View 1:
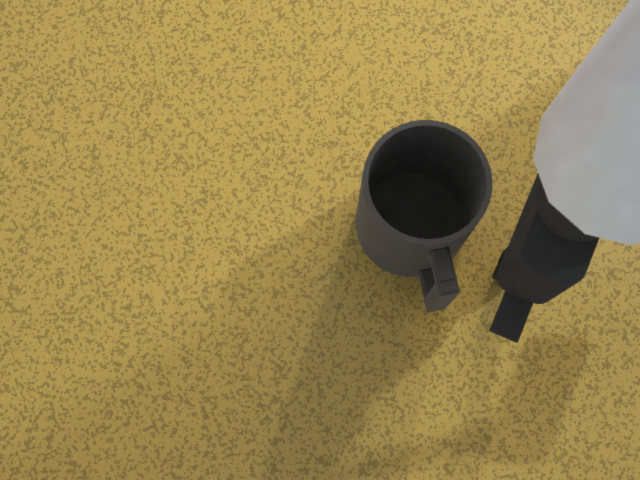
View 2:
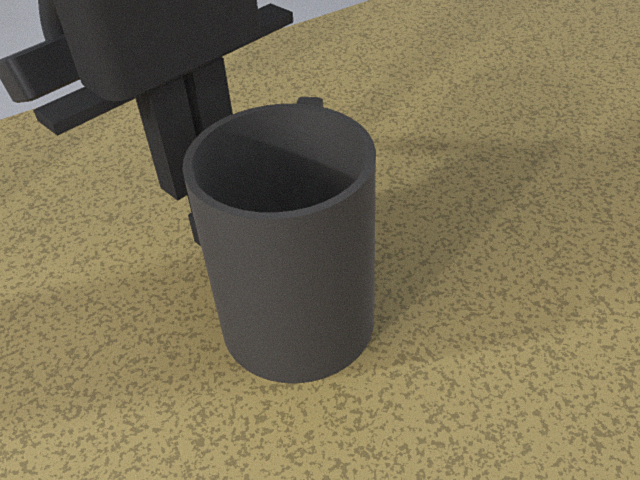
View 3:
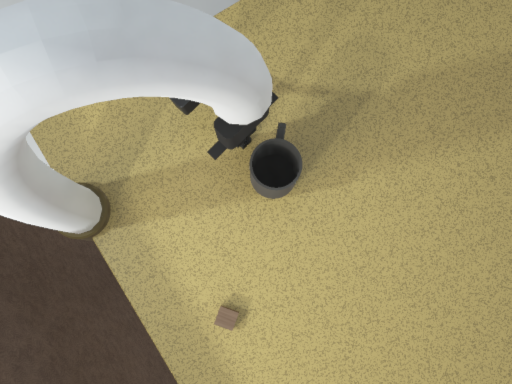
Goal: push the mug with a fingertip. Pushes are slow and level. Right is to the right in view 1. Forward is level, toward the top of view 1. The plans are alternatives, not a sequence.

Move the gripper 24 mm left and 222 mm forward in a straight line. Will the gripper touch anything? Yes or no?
No

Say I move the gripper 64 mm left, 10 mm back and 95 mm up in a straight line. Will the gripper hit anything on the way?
Yes.

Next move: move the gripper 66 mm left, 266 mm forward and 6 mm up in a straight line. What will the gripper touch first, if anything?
The mug

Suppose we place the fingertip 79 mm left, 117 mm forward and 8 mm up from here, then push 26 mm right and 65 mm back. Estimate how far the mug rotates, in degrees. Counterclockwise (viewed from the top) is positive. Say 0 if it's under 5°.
-13

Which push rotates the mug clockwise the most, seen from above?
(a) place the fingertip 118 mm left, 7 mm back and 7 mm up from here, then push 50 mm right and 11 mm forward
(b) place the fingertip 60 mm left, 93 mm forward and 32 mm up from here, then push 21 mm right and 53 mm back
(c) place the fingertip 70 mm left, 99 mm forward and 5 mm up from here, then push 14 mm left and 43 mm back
(b)

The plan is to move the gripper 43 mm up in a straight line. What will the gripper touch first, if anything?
Nothing

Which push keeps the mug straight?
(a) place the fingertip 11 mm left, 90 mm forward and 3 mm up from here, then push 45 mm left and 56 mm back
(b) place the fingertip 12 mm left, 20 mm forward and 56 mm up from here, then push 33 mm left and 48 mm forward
(a)

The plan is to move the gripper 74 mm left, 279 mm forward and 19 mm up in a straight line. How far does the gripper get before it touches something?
About 45 mm
